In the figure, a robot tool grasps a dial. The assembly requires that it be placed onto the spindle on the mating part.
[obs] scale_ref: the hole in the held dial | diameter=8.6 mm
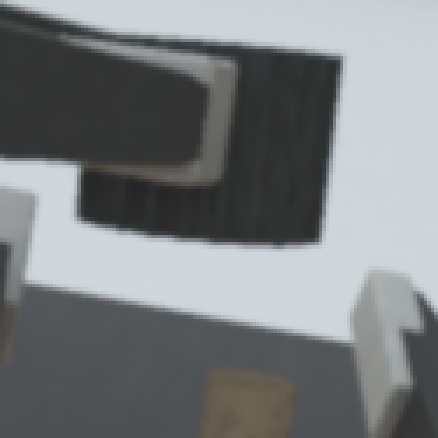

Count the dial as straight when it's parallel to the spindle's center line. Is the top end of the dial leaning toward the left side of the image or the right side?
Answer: Left side
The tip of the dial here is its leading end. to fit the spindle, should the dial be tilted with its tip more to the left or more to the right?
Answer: left
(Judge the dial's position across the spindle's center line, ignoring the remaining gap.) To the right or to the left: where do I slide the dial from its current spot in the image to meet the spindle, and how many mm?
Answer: To the right, 7.2 mm
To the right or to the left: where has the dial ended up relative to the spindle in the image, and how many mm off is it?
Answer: To the left, 7.2 mm
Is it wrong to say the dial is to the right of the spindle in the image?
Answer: Yes
